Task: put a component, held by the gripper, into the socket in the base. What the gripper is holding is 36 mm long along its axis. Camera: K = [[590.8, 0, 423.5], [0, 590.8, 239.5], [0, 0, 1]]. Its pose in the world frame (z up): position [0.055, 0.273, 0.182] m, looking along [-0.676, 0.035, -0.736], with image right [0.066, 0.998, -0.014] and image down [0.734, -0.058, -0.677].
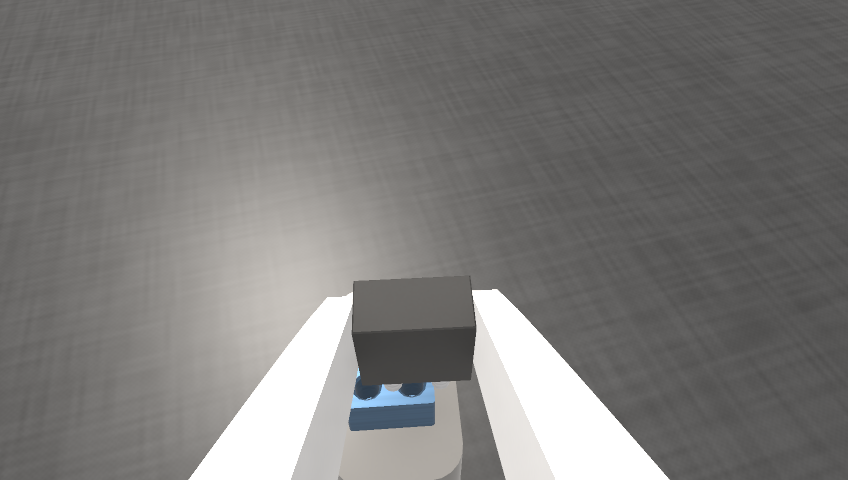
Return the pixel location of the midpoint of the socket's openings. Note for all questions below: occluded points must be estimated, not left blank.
[389, 385]
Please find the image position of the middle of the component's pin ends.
[416, 381]
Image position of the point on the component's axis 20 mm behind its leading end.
[414, 342]
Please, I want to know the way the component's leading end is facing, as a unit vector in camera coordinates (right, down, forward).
[0.01, 0.63, 0.77]
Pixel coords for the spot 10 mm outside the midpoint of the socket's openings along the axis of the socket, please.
[387, 366]
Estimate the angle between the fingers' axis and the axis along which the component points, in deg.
50
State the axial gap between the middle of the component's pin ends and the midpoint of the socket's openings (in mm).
9
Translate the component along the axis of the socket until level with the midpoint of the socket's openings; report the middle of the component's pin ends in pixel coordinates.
[417, 399]
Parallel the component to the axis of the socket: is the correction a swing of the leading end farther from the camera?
no
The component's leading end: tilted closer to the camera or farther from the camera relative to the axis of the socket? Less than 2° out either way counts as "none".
farther
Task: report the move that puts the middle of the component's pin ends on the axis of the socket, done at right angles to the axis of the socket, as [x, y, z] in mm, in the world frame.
[-4.6, -7.4, 0.0]
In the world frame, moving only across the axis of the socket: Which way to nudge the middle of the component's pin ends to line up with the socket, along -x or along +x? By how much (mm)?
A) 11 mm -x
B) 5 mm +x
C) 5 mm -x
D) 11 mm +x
C
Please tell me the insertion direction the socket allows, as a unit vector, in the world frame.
[0.00, 0.00, -1.00]
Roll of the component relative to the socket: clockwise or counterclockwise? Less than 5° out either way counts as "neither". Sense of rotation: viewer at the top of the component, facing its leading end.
neither
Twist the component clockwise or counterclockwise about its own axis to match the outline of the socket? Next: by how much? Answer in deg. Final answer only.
1° counterclockwise
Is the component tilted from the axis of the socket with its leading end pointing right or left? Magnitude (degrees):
0°
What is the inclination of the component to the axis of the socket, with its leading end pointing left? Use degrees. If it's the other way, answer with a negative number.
0
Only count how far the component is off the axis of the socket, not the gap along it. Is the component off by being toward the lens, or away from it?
Toward the lens, 5 mm.
